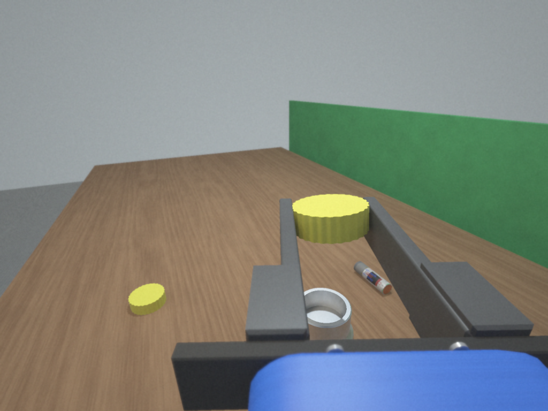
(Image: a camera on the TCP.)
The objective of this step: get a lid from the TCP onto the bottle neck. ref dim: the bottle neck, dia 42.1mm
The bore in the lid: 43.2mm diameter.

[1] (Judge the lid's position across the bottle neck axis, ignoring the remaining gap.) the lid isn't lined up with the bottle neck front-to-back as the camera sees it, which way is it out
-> forward, toward the camera
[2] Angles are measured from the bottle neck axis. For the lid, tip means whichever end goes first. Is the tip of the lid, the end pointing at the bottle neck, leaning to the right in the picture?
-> Yes
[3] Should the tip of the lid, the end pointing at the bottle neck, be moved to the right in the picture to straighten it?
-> No
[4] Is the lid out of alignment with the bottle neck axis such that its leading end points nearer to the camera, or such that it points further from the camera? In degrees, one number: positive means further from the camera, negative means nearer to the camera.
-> -5
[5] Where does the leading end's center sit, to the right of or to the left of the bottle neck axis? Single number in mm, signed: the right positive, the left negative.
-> 1.2
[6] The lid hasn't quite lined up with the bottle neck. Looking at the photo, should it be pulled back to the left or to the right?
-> It should be pulled back to the left.
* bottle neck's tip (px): (323, 305)
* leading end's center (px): (330, 228)
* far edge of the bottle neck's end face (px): (324, 288)
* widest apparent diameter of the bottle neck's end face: 54 px
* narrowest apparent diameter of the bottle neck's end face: 38 px
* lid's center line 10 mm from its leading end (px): (329, 213)
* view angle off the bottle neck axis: 48°
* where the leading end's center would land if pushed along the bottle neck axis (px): (324, 312)
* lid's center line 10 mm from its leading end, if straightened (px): (330, 213)
